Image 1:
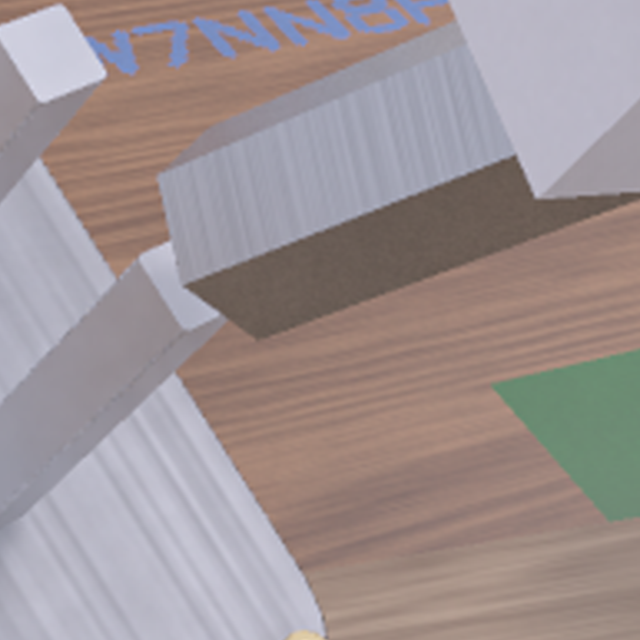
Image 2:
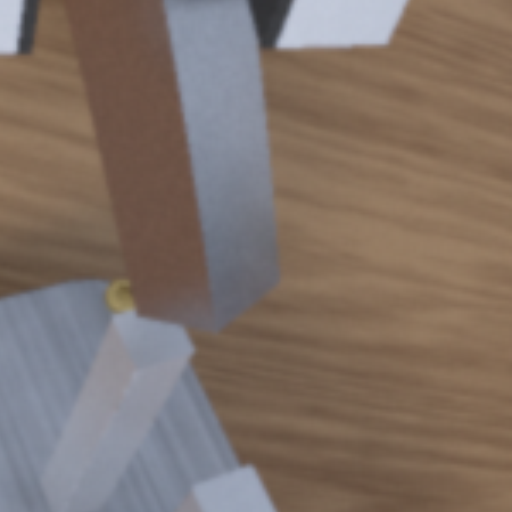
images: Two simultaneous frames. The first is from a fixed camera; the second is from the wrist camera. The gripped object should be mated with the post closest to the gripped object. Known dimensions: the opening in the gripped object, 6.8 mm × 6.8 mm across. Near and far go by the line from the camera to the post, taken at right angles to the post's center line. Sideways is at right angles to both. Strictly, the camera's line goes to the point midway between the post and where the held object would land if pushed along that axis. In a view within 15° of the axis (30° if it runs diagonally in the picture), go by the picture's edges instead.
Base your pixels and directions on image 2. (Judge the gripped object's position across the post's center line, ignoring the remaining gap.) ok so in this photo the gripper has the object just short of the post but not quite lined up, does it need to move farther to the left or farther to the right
farther to the left

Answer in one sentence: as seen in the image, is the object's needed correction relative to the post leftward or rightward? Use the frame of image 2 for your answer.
Its needed correction is leftward.

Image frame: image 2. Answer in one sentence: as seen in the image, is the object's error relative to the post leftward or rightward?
Its error is rightward.

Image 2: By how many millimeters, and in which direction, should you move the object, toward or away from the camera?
2.1 mm toward the camera

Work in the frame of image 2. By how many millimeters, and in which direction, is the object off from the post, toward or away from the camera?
2.1 mm away from the camera

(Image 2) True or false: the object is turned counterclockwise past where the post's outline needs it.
False

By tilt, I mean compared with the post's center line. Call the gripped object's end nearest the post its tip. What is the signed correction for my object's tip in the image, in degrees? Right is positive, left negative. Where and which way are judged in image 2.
-22°

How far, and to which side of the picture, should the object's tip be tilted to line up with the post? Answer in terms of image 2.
22° to the left
